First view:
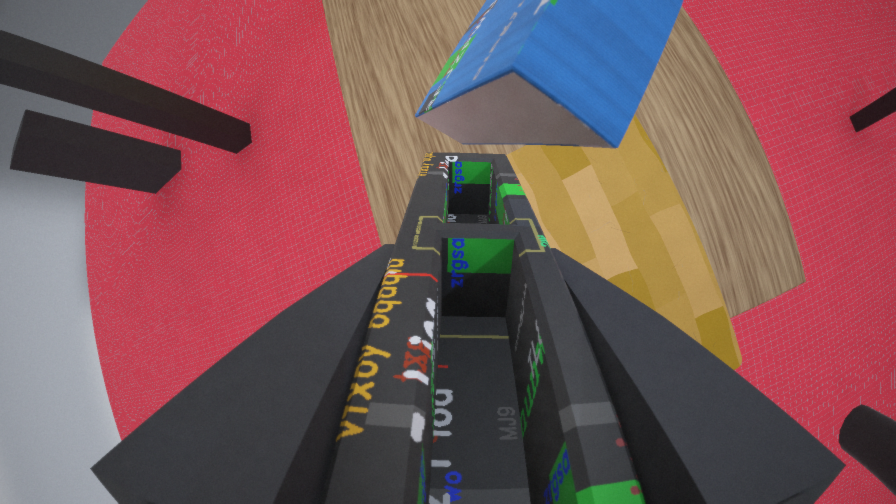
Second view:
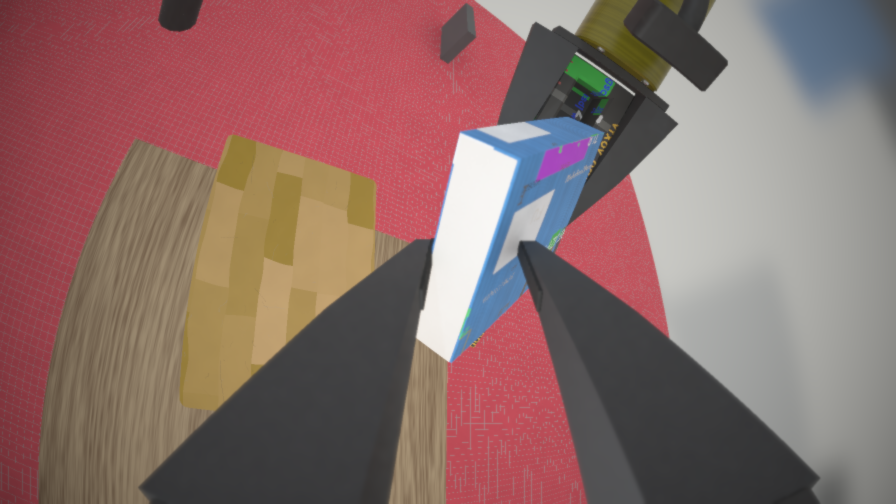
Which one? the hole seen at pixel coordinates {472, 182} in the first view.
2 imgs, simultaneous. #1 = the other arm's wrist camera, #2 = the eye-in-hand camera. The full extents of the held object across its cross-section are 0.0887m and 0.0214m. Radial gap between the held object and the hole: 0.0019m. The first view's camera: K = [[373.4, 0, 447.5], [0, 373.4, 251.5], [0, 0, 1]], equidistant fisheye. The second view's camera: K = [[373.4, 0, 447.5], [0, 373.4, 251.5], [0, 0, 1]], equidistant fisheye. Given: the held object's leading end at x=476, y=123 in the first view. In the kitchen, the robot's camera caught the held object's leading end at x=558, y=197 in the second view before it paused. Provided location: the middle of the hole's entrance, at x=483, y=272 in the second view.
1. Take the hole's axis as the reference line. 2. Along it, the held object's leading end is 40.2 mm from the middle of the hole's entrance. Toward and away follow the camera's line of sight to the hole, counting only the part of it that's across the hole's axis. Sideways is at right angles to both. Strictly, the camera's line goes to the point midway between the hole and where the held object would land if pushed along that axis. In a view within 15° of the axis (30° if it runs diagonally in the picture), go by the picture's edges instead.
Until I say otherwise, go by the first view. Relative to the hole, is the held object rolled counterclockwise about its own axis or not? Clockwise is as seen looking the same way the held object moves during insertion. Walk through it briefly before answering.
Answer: Across its leading end, its midline runs from x=440, y=102 to x=509, y=145
Matched to the hole, that would run from x=439, y=103 to x=512, y=144
So it's rolled about 12° counterclockwise
Answer: Yes

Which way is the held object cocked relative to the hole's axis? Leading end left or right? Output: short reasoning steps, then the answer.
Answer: Leading end at x=476, y=123
30 mm back along its center line: x=528, y=34
If it were straight, that would be at x=479, y=7
The difference has a component of 53.1 px right
At about 3.92 px/mm, that's 53.1 / 3.92 = 13.5 mm
Its back end leans asin(13.5 / 30) = 27° that way, so its leading end points left
Answer: Left

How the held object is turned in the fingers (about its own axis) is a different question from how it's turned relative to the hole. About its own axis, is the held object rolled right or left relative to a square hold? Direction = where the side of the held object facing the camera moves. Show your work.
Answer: Across its leading end, its midline runs from x=440, y=102 to x=509, y=145
Square in the fingers, that would run from x=444, y=101 to x=504, y=144
So it's rolled about 15° left
Answer: Left

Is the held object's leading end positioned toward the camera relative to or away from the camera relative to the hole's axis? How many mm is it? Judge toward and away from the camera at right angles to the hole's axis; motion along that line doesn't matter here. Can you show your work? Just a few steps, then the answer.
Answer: The first view: leading end at x=476, y=123, hole at x=472, y=182
The second view: leading end at x=558, y=197, hole at x=483, y=272
Let g be the gap along the axis, d the offset away from the first view's camera, and s the offset to the right in the first view
s ≈ 0.4 mm
In the first view it looks 15.1 mm out along the axis: 0.95 g + 0.31 d = 15.1
In the second view it looks 47.5 mm across the axis (right is positive): -0.63 d - 0.77 s = 47.5
Solving: g = 40.7 mm, d = -75.9 mm
Answer: Toward, 75.9 mm

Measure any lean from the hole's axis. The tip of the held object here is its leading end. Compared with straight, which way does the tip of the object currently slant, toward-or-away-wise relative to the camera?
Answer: Toward the camera

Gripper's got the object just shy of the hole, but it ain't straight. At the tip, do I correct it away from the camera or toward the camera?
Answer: Away

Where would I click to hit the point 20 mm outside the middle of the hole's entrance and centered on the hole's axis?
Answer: x=474, y=141

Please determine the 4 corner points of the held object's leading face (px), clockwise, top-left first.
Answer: x=414, y=116, x=510, y=66, x=617, y=149, x=463, y=145

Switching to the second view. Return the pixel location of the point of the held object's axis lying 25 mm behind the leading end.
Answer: x=541, y=208

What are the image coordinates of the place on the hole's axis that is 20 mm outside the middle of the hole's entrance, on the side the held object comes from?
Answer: x=484, y=284

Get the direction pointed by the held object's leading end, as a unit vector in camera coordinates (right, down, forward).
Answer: [0.59, -0.35, 0.73]

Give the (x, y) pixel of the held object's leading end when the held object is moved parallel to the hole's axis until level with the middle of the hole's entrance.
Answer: x=544, y=183

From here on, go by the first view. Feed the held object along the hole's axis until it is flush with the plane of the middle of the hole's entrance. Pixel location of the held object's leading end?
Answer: x=470, y=261

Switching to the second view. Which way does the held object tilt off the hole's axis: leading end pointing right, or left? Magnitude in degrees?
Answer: Right, 32°

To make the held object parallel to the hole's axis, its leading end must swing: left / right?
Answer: Left
